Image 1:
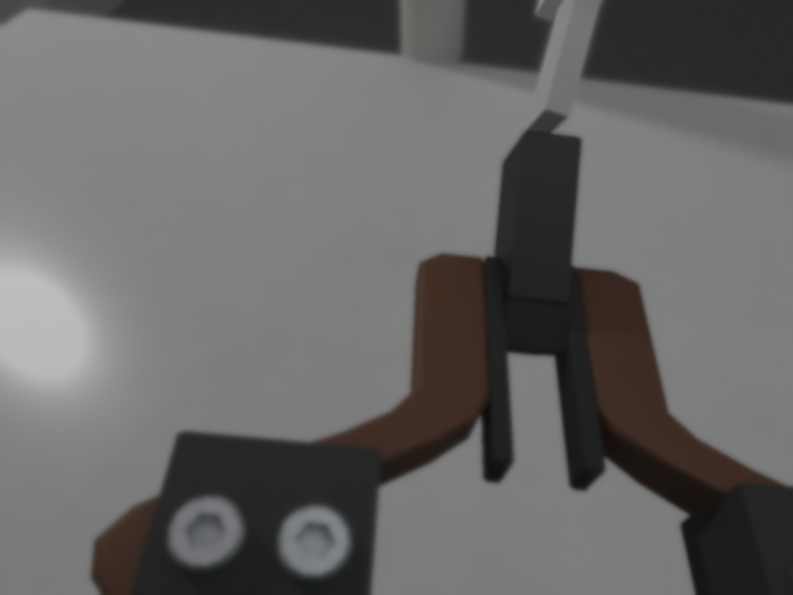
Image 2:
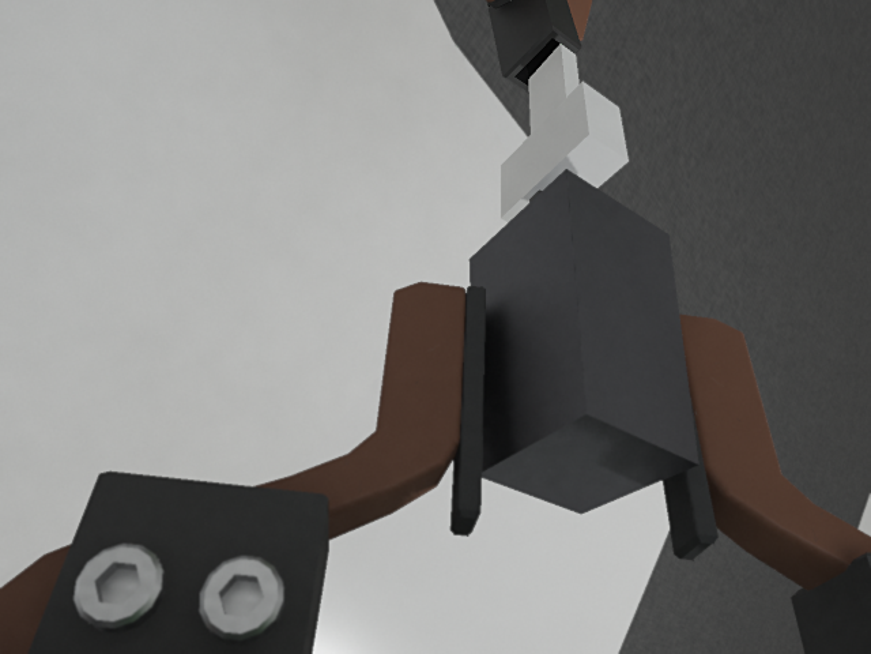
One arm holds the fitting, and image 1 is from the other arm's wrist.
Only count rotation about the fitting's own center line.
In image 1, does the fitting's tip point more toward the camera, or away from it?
Toward
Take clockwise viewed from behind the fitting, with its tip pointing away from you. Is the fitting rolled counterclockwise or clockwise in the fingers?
Clockwise
